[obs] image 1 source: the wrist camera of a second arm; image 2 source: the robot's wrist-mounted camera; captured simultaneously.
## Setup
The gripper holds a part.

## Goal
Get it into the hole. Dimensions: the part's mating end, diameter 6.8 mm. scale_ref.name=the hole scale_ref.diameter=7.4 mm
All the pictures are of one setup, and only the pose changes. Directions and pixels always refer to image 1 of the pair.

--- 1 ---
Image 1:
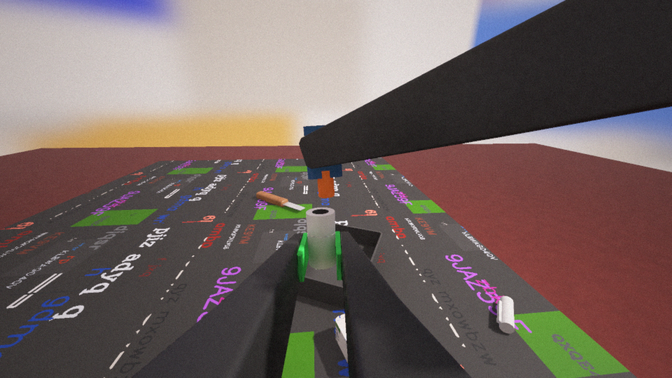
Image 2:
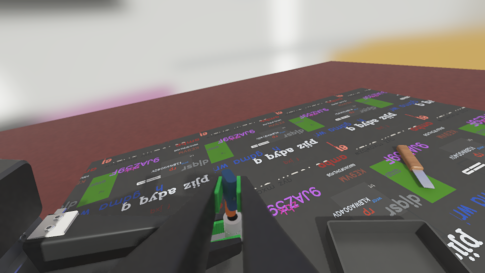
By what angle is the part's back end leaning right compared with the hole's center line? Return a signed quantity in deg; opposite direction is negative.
-2
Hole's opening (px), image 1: (320, 211)
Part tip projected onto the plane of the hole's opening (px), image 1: (327, 212)
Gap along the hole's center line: 7 mm

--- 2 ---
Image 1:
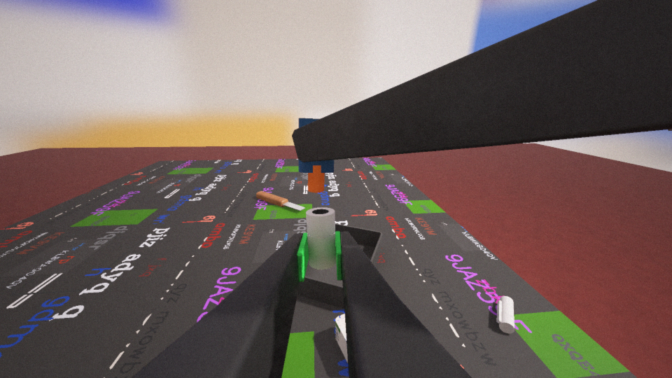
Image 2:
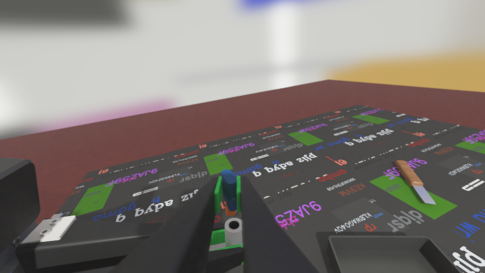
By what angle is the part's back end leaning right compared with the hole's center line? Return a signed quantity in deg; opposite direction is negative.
4
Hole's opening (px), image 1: (320, 211)
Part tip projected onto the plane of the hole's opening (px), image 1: (317, 212)
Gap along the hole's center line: 10 mm

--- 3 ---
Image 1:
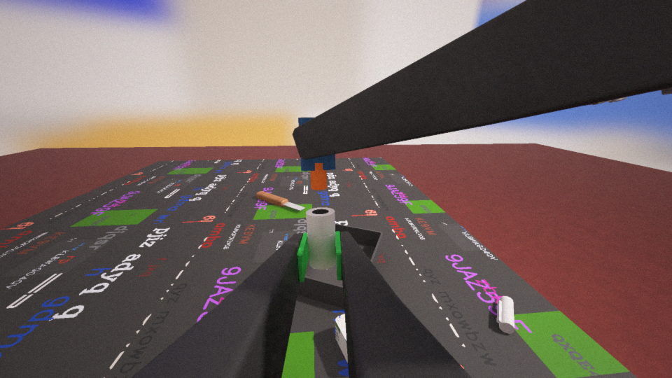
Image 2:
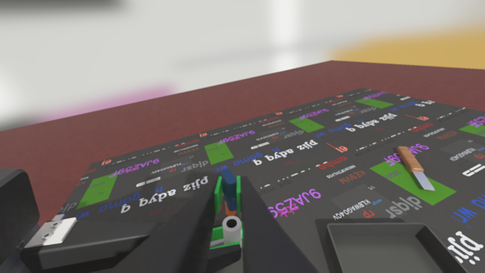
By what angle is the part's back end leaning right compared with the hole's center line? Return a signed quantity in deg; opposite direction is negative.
0
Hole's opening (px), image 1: (320, 211)
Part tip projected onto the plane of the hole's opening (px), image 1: (320, 211)
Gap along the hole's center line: 10 mm

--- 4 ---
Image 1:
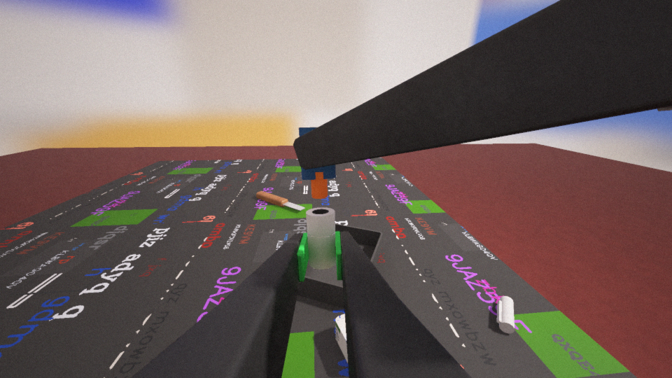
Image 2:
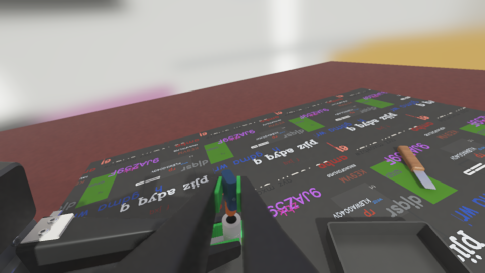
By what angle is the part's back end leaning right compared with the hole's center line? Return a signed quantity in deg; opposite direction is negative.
0
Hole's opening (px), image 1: (320, 211)
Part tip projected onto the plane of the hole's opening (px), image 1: (320, 211)
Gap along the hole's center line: 7 mm
